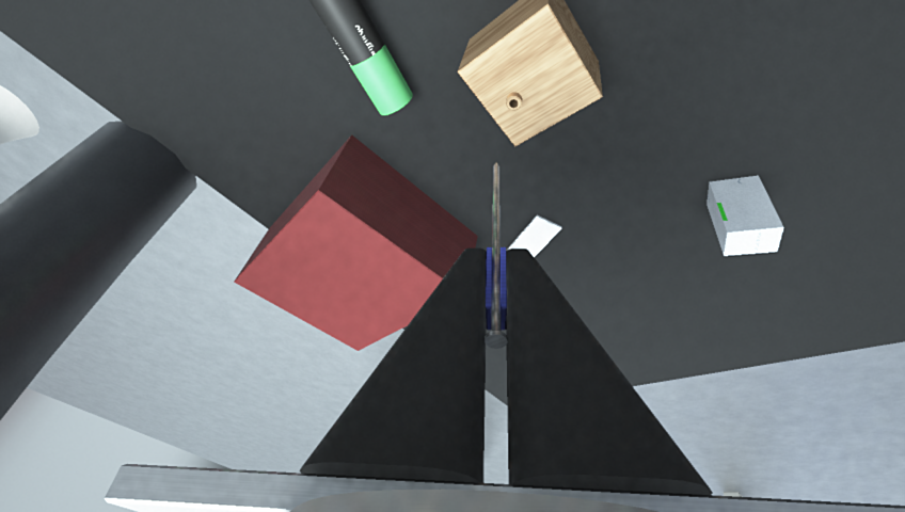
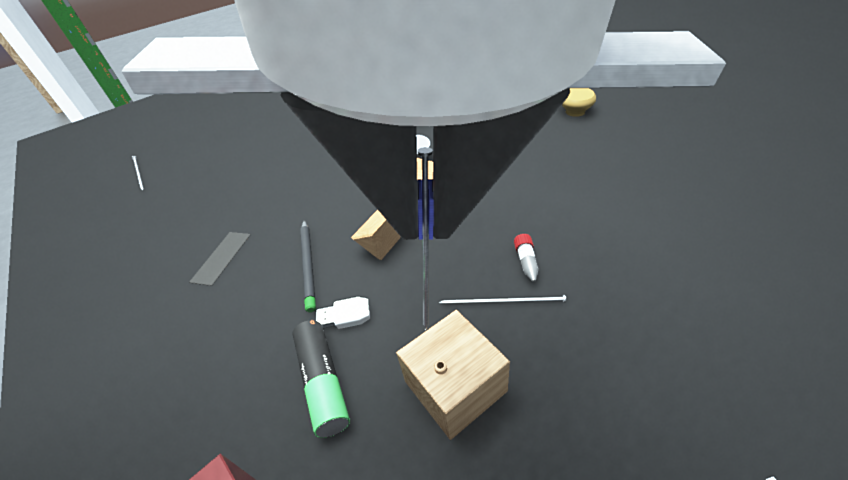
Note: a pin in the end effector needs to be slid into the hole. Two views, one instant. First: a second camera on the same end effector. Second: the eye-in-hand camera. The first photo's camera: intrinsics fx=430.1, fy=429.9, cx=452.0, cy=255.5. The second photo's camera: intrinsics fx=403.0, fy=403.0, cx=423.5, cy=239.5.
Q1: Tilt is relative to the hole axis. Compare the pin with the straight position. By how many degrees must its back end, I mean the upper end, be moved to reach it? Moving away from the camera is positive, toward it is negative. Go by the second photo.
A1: -8°
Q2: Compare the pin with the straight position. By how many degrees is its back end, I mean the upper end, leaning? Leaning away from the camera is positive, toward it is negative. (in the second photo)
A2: +8°
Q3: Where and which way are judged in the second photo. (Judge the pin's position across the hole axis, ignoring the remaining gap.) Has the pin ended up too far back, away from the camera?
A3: No
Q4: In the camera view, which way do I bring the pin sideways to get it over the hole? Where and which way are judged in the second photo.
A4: To the right
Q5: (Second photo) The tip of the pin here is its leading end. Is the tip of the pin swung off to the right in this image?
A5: No.
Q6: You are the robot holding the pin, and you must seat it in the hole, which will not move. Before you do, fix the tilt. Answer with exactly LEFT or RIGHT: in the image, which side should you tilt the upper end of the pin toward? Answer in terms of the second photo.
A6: LEFT
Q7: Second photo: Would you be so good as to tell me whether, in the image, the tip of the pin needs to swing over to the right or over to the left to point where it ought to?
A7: It needs to swing 7° over to the right.
